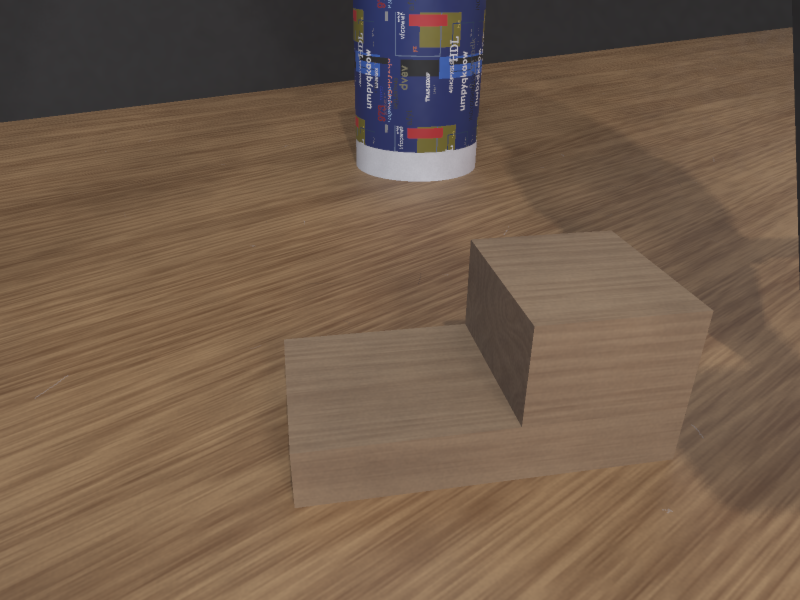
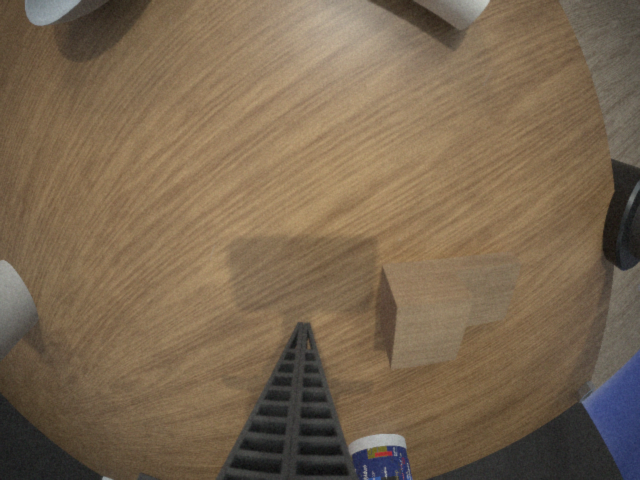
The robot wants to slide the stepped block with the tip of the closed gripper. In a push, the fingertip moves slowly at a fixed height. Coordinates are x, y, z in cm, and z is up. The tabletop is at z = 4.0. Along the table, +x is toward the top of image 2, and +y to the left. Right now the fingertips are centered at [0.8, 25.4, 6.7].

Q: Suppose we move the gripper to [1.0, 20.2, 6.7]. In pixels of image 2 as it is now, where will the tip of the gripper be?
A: [405, 322]

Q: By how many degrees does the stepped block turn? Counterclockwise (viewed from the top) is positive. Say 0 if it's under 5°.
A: 0
